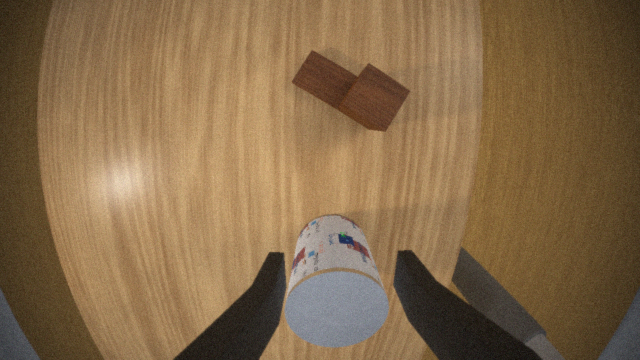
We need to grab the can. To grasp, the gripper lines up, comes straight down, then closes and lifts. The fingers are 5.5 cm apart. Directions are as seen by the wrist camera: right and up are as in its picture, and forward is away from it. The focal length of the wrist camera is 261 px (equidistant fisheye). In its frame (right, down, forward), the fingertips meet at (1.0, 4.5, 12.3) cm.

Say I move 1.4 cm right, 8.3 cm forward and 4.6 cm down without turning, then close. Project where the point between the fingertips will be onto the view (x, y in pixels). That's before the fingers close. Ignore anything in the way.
(348, 288)

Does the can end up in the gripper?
No.

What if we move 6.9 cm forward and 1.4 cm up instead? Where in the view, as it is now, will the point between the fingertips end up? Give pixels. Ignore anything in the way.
(334, 220)

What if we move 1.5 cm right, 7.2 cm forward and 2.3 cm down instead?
(352, 267)

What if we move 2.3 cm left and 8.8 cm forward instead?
(304, 234)

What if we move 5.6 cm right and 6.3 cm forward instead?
(408, 239)
